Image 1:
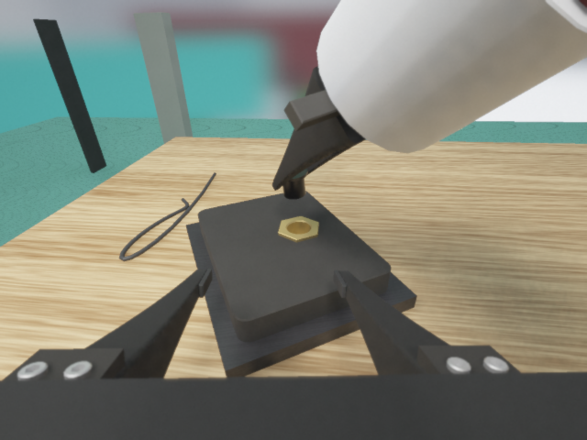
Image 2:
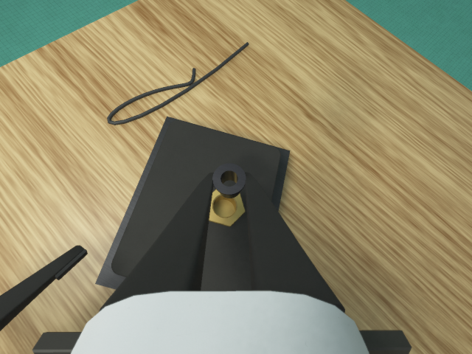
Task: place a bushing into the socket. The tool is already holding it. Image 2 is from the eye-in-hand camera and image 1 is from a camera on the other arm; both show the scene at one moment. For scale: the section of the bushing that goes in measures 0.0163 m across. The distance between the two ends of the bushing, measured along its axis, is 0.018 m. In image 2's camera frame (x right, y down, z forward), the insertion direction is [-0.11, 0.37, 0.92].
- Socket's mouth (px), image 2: [224, 205]
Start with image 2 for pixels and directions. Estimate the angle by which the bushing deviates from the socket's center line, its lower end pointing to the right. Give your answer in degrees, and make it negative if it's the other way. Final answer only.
+6
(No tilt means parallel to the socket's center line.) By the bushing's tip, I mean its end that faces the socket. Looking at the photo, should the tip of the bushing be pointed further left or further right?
It should be pointed further left.
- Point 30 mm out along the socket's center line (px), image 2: [228, 194]
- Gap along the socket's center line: 25.1 mm
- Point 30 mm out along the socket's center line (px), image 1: [298, 191]
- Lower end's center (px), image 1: [294, 193]
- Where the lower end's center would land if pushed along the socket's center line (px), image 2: [227, 197]
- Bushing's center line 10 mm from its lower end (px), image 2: [229, 182]
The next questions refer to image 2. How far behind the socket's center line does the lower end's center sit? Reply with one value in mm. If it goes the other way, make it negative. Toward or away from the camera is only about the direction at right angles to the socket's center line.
+6.6
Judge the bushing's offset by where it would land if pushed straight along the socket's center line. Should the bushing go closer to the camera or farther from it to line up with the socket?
Closer
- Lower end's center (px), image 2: [229, 187]
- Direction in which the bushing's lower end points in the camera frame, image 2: [0.00, 0.37, 0.93]
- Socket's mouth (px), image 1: [298, 226]
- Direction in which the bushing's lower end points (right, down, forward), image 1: [0.11, 0.82, 0.56]
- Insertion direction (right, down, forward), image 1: [0.02, 0.86, 0.51]
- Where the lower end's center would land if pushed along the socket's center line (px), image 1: [295, 222]
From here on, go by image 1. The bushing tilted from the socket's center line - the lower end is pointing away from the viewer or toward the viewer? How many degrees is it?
Away, 4°
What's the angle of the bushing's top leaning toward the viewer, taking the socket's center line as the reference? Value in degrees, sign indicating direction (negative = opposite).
+4
